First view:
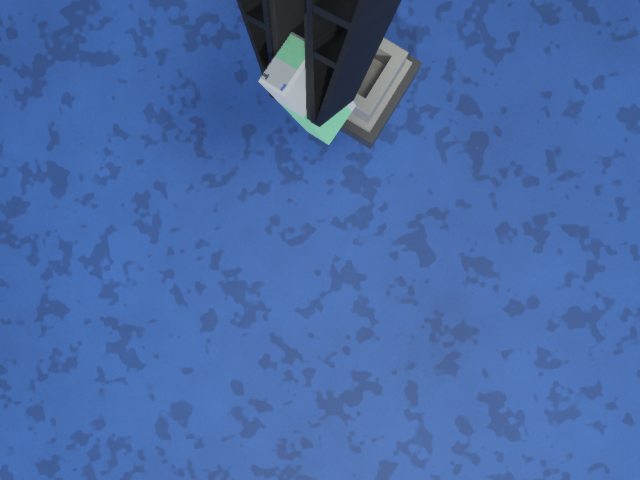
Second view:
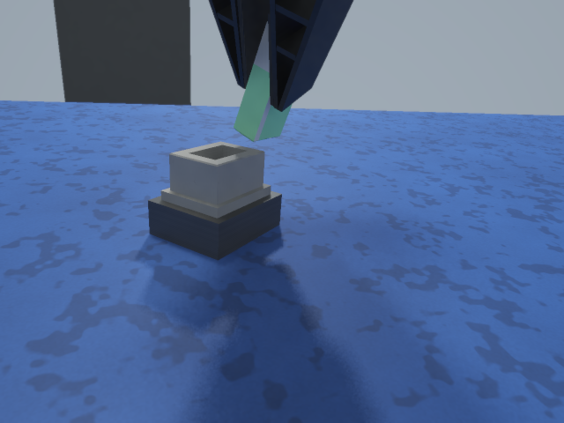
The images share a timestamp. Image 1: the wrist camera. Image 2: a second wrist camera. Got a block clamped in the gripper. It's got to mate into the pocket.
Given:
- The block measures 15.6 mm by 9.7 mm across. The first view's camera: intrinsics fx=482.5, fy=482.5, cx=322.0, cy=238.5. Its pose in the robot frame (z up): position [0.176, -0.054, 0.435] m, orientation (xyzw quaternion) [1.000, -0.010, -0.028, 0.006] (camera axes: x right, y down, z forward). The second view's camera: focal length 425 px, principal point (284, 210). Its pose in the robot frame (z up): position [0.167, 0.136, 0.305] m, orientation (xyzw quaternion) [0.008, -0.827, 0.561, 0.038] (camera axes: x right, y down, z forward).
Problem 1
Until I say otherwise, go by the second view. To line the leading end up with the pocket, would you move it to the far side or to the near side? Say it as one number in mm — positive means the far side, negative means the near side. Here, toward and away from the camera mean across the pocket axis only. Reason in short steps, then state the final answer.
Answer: The second view: leading end at (256, 133), pocket at (219, 151)
The first view: leading end at (331, 119), pocket at (365, 69)
Let g be the gap along the axis, d the offset away from the second view's camera, and s the offset to the right in the second view
s ≈ 12.4 mm
In the second view it looks 6.8 mm out along the axis: 0.97 g + 0.25 d - 0.01 s = 6.8
In the first view it looks -16.5 mm out along the axis: 0.32 g - 0.93 d - 0.16 s = -16.5
Solving: g = 2.9 mm, d = 16.6 mm
Final answer: -16.6
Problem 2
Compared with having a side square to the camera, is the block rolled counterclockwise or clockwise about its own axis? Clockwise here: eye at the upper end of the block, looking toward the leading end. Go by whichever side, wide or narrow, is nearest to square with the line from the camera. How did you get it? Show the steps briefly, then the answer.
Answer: Across its leading end, its midline runs from (248, 128) to (264, 139)
Square to the camera, that would run from (246, 130) to (267, 137)
So it's rolled about 33° clockwise
Final answer: Clockwise
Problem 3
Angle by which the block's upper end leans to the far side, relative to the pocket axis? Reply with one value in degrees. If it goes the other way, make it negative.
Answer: -12
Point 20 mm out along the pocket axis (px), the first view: (367, 46)
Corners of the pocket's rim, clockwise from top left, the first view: (364, 39), (392, 55), (365, 98), (338, 82)
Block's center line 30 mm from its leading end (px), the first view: (298, 76)
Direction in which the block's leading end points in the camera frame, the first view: [0.33, 0.16, 0.93]
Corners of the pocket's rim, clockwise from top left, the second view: (188, 153), (222, 144), (248, 150), (215, 159)
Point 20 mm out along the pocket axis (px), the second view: (220, 87)
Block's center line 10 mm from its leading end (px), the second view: (265, 108)
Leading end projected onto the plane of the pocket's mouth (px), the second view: (256, 142)
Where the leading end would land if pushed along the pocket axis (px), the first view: (332, 121)
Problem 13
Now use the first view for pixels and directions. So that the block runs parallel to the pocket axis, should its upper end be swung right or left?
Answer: Right
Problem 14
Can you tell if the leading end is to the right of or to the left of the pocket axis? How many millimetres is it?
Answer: Left, 11.2 mm
